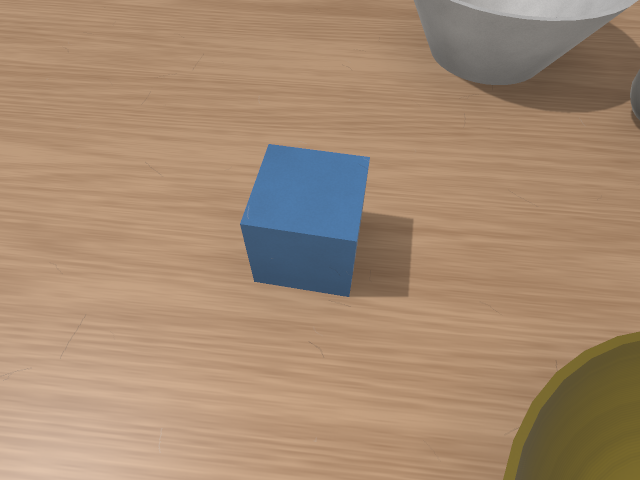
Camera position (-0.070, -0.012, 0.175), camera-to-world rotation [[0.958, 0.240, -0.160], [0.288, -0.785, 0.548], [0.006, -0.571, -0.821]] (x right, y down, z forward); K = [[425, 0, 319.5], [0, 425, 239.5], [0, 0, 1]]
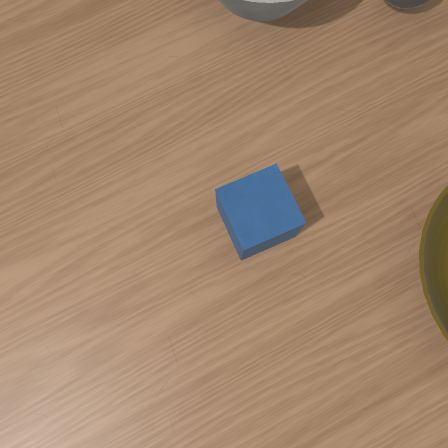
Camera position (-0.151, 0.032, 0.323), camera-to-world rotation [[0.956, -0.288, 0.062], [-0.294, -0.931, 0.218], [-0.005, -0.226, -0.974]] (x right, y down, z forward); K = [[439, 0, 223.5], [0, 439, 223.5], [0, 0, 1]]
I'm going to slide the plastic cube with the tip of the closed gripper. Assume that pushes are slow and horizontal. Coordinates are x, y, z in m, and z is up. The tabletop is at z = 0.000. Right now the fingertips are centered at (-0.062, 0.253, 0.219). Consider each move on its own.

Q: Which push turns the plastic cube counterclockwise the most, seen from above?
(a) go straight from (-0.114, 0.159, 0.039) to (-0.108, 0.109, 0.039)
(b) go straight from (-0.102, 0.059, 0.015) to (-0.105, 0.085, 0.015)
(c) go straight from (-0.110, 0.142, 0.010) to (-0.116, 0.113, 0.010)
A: (c)
